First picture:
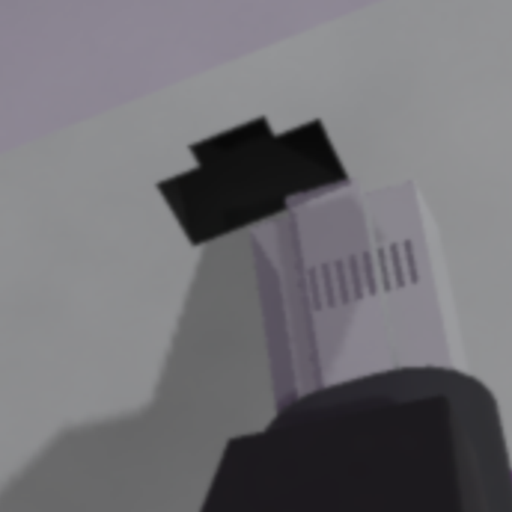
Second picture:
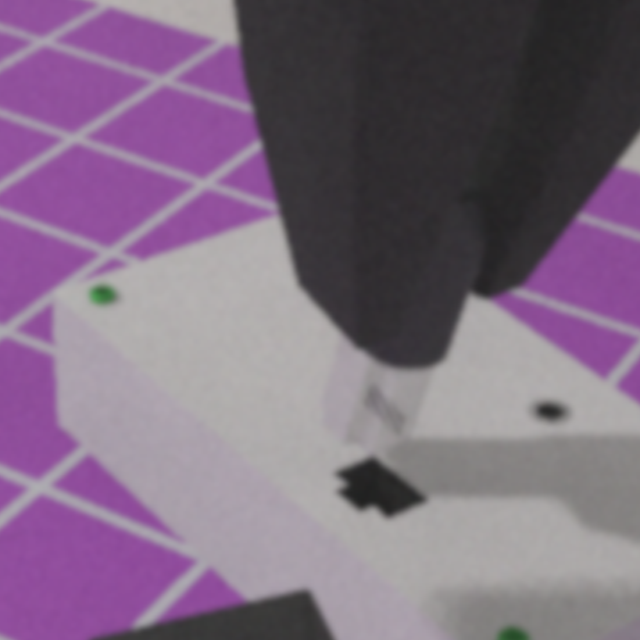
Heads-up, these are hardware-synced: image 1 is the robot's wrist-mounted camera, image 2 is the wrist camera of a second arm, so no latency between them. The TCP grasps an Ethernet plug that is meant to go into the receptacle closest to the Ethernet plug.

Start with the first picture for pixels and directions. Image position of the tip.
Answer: (344, 225)

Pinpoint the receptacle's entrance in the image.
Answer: (255, 183)

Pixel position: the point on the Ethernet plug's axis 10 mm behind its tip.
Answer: (367, 352)

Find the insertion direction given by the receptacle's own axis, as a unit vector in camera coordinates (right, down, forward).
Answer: [-0.23, -0.64, 0.73]

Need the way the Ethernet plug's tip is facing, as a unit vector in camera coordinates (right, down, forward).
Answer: [-0.16, -0.79, 0.60]

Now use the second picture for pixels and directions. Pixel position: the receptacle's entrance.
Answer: (380, 486)

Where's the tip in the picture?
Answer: (362, 427)

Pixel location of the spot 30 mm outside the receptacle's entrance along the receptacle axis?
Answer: (395, 299)

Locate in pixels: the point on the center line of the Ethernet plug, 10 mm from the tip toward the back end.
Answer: (382, 368)

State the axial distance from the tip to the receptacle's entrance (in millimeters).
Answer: 6.6 mm

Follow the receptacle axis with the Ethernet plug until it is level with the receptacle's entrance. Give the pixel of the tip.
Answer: (359, 466)

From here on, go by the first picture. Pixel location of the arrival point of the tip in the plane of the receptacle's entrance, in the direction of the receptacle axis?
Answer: (324, 159)

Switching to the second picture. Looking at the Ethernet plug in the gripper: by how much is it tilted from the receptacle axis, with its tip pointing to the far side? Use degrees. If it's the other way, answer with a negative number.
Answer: -1

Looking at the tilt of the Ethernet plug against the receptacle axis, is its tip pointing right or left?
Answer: Left

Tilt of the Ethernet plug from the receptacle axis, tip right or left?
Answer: Left

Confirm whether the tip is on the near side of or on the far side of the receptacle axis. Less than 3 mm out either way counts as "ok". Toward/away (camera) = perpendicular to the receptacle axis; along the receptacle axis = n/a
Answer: Far side

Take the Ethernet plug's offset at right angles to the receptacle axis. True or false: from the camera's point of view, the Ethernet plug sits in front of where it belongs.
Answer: False
